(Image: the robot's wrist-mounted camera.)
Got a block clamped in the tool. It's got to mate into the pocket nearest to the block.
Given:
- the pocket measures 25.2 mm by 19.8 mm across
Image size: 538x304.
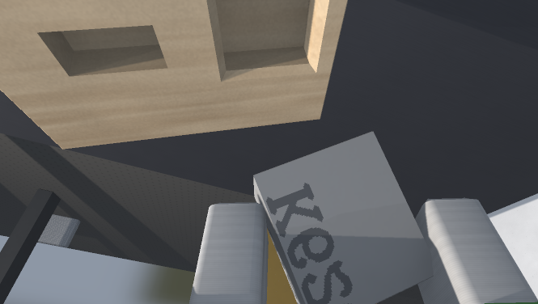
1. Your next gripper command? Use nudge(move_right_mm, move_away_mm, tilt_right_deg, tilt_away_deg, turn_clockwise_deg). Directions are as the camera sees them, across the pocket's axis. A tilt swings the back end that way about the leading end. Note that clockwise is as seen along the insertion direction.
nudge(-0.3, -0.8, -8, -19, 3)

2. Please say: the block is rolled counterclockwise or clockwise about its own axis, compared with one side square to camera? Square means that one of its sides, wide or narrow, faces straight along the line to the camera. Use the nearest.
Clockwise

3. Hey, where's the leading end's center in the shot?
(306, 167)

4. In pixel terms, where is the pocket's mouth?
(270, 39)

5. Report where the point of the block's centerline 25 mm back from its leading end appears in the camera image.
(356, 281)

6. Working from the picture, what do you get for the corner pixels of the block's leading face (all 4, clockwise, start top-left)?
(253, 175), (372, 130), (343, 161), (254, 195)

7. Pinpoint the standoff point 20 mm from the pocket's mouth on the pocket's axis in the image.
(284, 94)

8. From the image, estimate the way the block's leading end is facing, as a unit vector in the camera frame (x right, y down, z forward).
[-0.38, -0.92, 0.12]

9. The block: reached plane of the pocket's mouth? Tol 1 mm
No

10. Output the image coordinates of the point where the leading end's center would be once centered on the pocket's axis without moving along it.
(304, 165)

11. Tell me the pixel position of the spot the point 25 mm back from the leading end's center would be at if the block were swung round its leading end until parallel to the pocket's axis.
(340, 289)

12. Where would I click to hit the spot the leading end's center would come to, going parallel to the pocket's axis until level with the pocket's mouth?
(272, 42)

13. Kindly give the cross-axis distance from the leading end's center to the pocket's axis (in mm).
1 mm
